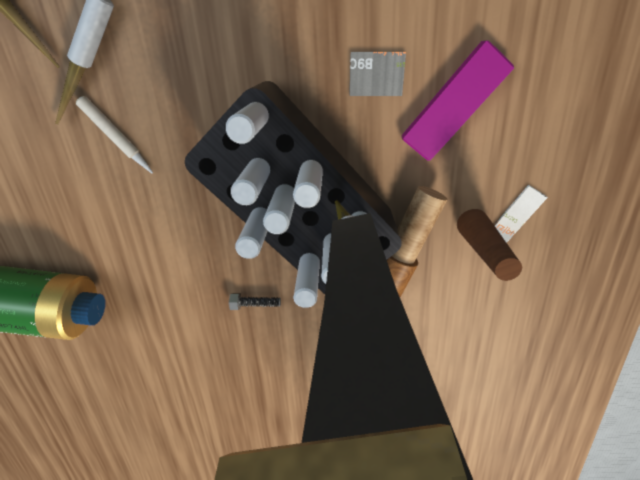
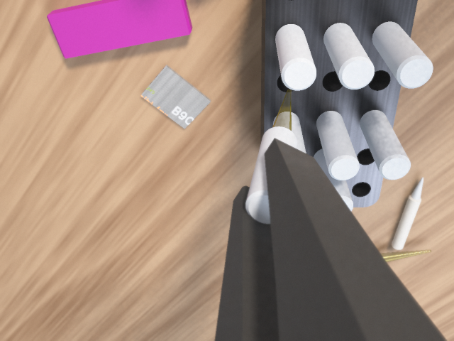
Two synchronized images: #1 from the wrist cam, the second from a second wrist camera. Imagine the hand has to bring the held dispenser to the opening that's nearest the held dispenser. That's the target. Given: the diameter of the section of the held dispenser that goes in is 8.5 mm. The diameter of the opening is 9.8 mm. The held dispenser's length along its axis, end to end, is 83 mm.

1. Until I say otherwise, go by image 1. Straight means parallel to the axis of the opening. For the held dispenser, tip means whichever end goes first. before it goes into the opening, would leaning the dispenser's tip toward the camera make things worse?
no

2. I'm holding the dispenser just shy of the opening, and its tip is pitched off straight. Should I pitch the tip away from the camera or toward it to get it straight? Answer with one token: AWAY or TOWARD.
TOWARD

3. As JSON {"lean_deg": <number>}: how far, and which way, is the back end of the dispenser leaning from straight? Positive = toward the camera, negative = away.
{"lean_deg": 5}

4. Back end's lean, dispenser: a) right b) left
a

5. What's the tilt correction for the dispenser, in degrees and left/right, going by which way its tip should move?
7° right

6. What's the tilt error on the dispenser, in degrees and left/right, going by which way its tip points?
7° left
